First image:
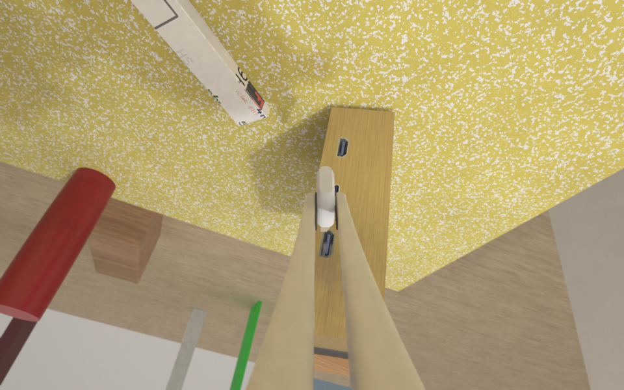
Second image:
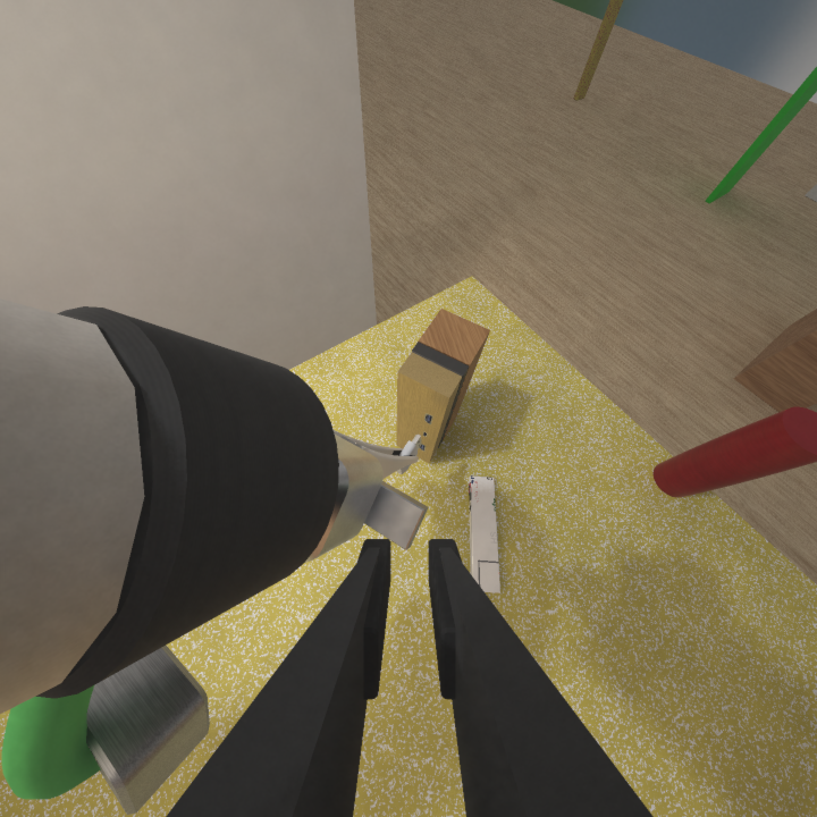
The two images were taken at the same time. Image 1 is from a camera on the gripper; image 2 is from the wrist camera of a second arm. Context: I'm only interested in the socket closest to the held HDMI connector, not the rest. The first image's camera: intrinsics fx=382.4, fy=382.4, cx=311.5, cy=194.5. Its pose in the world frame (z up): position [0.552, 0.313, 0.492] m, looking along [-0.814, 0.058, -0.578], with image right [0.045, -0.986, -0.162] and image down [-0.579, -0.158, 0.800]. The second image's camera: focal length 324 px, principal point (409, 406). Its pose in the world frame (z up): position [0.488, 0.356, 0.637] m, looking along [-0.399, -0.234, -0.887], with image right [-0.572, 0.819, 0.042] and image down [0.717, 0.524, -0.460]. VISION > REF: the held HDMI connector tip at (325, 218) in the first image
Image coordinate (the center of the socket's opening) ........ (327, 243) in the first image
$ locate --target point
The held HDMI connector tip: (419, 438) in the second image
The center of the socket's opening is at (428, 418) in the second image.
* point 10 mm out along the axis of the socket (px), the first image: (327, 233)
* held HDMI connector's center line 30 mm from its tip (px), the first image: (325, 181)
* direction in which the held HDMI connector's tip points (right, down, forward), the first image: [0.02, 0.57, 0.82]
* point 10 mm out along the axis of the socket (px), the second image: (422, 428)
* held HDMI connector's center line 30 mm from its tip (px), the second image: (399, 469)
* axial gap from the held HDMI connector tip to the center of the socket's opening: 18 mm
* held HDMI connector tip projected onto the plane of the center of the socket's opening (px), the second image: (429, 421)
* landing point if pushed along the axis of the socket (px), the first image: (325, 237)
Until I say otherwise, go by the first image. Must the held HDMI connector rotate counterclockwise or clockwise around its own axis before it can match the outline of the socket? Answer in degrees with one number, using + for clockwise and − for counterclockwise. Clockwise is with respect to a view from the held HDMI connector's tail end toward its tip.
9
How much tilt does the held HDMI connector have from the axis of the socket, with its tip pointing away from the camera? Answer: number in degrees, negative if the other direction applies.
2
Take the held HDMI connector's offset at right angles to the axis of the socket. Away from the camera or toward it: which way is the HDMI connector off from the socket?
away
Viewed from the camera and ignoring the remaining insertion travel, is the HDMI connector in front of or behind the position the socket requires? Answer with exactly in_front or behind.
behind
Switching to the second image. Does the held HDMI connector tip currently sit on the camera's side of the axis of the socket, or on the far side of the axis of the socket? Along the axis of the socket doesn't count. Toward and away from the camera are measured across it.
far side
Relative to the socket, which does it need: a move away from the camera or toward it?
toward
